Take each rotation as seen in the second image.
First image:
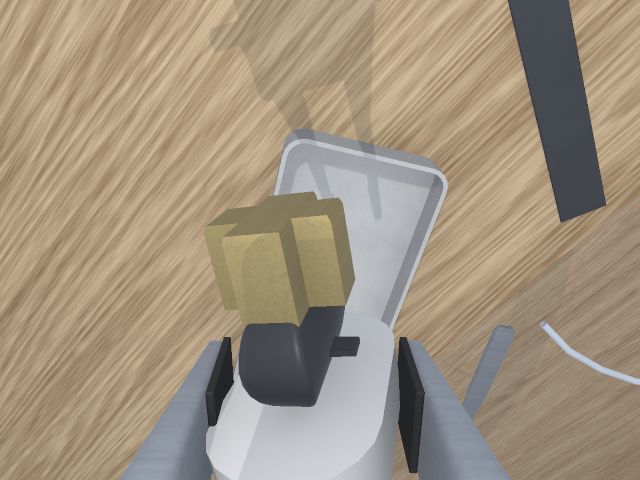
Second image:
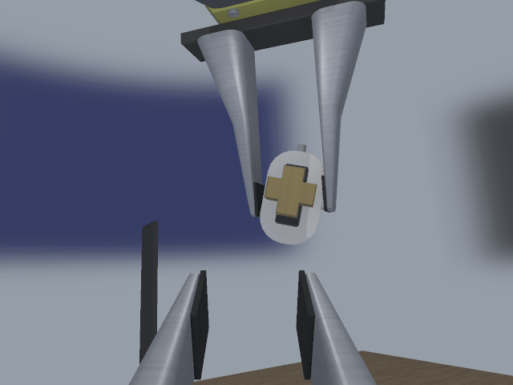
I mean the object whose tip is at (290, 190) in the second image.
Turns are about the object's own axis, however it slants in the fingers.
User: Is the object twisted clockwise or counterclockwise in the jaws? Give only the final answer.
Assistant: Clockwise
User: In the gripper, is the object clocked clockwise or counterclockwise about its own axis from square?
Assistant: Clockwise
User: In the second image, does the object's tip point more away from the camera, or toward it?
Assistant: Toward
